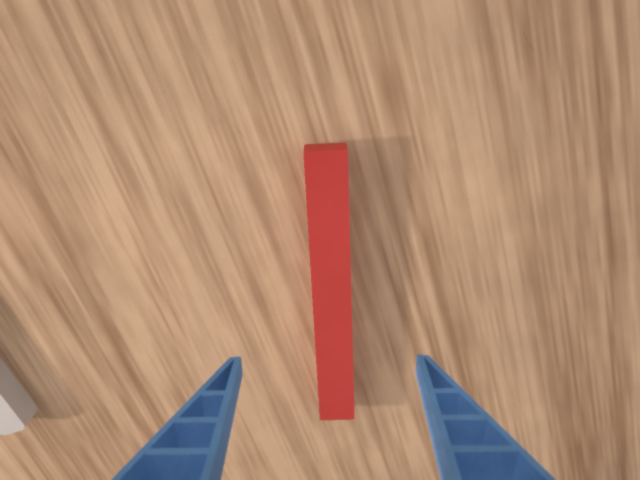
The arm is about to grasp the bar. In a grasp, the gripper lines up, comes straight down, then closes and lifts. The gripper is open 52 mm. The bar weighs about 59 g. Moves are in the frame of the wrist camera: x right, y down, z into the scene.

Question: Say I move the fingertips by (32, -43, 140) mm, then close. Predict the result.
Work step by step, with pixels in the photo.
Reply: Open fingertips: (335, 230) and (426, 229)
Their height above the table: 5 mm
Way in: a finger hits the bar at (335, 243).
Answer: A finger hits the bar on the way in.
